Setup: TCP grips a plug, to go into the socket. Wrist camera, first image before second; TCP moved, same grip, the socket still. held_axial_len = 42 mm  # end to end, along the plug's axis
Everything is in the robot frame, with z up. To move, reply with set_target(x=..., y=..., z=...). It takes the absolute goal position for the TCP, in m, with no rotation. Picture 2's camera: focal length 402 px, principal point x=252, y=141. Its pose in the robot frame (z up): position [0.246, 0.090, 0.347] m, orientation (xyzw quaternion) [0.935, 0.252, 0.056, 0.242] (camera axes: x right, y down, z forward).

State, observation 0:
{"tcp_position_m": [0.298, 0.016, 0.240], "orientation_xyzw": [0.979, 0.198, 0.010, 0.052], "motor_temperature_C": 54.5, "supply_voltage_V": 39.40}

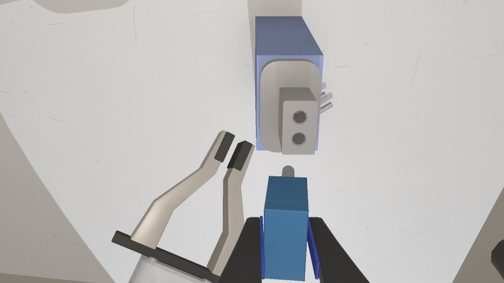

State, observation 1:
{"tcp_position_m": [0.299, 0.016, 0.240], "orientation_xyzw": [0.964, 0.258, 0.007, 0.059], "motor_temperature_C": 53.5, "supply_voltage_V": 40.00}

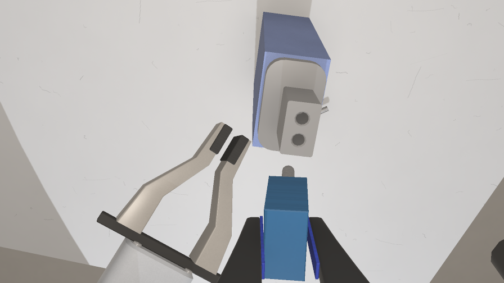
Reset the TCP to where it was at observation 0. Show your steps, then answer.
Now at [0.299, 0.016, 0.240]
Move by [-0.001, 0.000, 0.000]
x: 0.299 - 0.001 = 0.298
y: 0.016 + 0.000 = 0.016
z: 0.240 + 0.000 = 0.240
So: set_target(x=0.298, y=0.016, z=0.240)

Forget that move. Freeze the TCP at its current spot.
set_target(x=0.299, y=0.016, z=0.240)
